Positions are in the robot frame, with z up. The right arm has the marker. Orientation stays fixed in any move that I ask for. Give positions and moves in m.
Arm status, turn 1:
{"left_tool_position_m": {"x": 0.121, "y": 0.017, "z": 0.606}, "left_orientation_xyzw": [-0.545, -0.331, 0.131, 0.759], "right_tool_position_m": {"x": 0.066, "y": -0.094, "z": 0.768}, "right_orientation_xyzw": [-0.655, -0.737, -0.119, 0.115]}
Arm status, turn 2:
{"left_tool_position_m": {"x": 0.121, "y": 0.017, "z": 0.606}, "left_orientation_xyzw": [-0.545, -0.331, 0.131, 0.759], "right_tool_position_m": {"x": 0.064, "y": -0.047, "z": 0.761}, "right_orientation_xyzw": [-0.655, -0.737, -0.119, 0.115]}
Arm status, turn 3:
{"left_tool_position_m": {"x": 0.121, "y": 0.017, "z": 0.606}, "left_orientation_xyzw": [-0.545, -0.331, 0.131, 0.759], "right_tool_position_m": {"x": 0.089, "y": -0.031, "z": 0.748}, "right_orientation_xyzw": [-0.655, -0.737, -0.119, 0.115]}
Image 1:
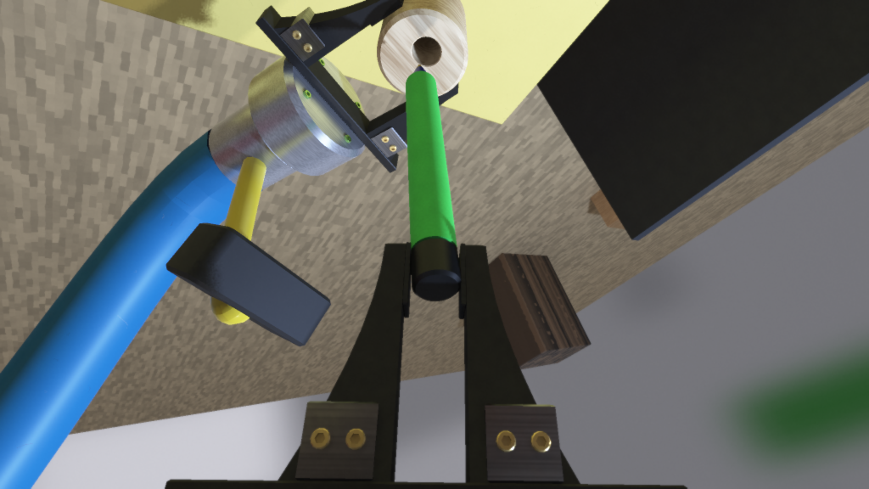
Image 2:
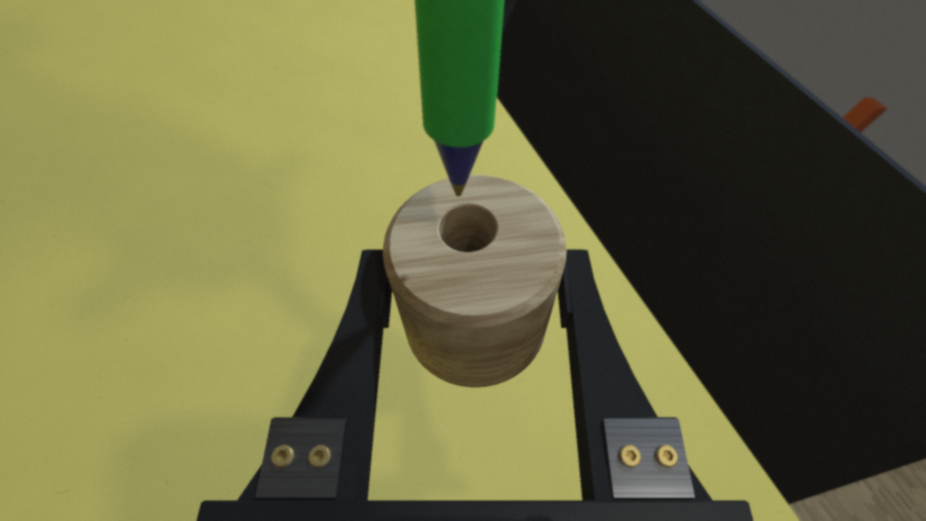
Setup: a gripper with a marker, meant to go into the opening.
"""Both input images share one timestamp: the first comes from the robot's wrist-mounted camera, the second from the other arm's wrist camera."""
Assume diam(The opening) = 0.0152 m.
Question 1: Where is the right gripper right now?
{"x": 0.089, "y": -0.031, "z": 0.748}
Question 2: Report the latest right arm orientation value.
[-0.655, -0.737, -0.119, 0.115]
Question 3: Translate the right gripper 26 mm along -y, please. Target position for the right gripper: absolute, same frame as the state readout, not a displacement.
{"x": 0.089, "y": -0.057, "z": 0.748}
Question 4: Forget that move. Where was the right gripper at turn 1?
{"x": 0.066, "y": -0.094, "z": 0.768}
